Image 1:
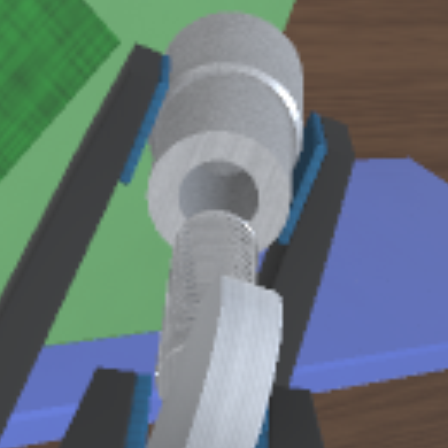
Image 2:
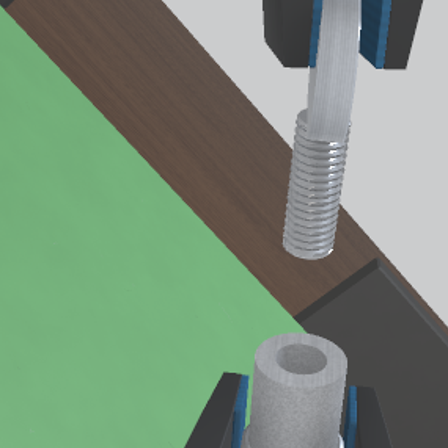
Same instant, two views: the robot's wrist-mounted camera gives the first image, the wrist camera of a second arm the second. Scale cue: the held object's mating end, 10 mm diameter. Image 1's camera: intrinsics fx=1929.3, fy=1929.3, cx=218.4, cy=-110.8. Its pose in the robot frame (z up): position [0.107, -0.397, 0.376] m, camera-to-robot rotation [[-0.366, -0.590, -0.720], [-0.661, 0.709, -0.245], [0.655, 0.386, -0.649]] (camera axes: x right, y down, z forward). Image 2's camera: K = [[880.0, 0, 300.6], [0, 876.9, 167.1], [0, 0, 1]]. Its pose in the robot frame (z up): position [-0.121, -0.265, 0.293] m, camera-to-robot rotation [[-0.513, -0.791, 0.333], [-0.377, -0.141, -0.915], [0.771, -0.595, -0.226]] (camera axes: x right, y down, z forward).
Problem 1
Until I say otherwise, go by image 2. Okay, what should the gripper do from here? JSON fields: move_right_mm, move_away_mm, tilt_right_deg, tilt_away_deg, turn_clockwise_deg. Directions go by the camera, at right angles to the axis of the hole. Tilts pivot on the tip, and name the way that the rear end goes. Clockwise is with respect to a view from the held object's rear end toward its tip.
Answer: {"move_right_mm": 0.9, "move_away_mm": -4.3, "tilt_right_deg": -1, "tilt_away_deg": 5, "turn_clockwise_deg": 0}
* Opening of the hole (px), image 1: (218, 197)
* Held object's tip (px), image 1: (216, 245)
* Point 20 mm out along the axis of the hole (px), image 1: (211, 268)
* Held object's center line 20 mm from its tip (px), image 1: (206, 343)
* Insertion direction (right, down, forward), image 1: [0.04, -0.26, 0.96]
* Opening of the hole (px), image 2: (301, 358)
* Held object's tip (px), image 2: (307, 246)
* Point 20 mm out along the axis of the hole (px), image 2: (310, 270)
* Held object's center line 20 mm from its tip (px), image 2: (319, 153)
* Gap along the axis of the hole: 22.8 mm
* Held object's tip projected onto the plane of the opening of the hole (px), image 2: (297, 346)
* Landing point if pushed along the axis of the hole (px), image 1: (224, 166)
